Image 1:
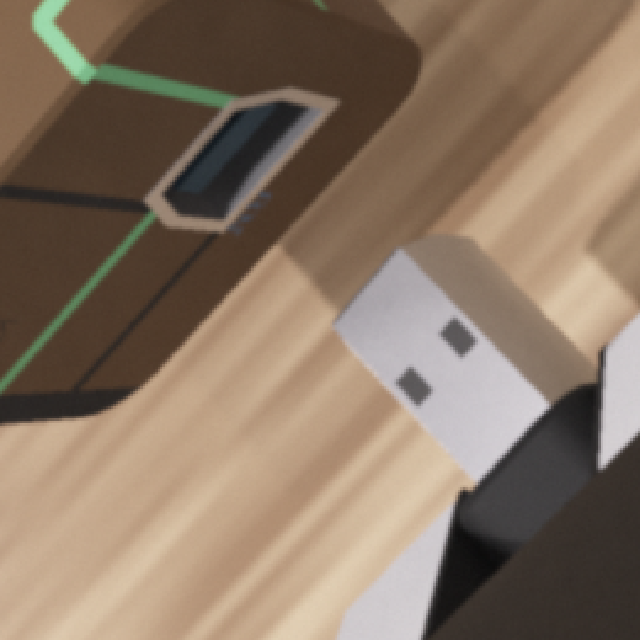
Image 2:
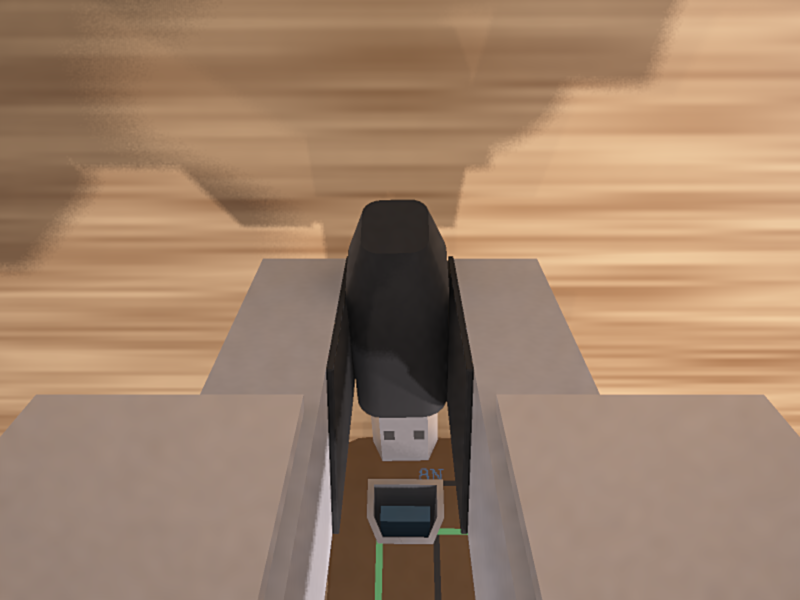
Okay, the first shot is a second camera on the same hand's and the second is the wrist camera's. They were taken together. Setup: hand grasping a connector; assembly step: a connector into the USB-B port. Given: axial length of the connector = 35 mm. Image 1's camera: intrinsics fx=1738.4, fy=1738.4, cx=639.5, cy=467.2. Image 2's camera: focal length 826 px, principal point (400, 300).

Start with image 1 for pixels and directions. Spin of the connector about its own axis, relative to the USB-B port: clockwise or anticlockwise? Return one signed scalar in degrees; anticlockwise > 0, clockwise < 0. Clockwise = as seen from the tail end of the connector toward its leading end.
0

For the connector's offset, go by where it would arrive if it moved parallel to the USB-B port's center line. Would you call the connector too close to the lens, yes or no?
No

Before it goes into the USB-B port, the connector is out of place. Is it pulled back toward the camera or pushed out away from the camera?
Pushed out

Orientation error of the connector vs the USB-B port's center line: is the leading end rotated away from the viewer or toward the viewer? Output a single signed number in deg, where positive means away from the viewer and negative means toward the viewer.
+1

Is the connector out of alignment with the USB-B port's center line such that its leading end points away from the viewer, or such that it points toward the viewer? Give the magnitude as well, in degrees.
Away, 1°
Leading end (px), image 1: (393, 285)
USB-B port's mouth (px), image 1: (236, 159)
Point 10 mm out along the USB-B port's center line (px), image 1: (359, 301)
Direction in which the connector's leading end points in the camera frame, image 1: [-0.68, -0.71, 0.16]
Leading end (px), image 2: (405, 436)
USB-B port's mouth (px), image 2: (405, 510)
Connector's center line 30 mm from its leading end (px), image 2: (396, 265)
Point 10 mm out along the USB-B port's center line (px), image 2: (406, 468)
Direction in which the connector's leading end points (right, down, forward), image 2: [0.03, 0.69, 0.73]
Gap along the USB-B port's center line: 8.9 mm
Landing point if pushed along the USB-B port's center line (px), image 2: (404, 474)
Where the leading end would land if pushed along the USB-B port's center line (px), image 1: (289, 166)

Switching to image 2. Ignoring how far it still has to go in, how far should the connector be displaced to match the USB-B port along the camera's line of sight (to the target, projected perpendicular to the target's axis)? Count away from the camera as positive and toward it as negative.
-5.4 mm

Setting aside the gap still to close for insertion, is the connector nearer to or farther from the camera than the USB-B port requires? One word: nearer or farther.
farther

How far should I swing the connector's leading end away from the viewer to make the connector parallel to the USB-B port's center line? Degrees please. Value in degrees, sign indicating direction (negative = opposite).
0

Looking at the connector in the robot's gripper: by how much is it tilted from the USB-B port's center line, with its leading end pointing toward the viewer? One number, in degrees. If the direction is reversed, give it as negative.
0
